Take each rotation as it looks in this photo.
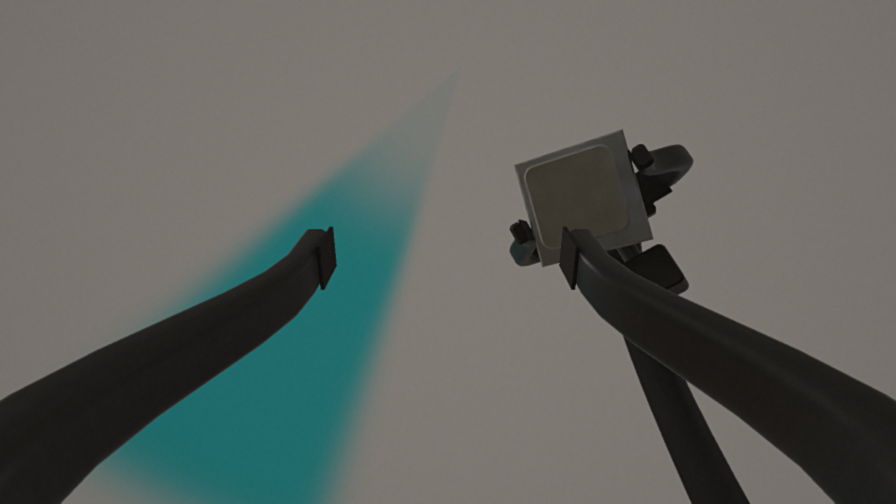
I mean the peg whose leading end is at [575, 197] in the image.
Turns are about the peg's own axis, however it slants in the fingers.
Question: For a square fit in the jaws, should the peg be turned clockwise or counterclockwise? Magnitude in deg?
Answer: counterclockwise, 16°
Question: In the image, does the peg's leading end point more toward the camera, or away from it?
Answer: toward
